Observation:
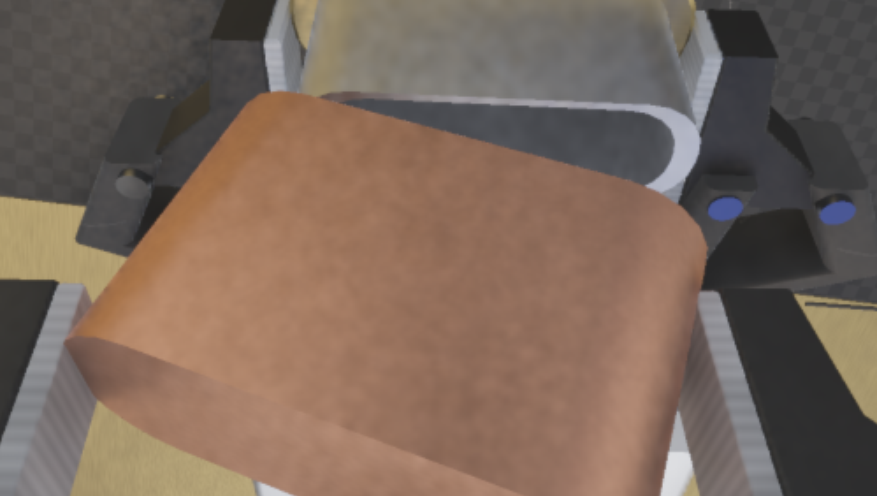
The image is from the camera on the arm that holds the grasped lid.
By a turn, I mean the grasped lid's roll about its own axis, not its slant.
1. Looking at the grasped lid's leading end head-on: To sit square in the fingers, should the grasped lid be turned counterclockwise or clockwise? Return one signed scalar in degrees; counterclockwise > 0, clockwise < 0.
3
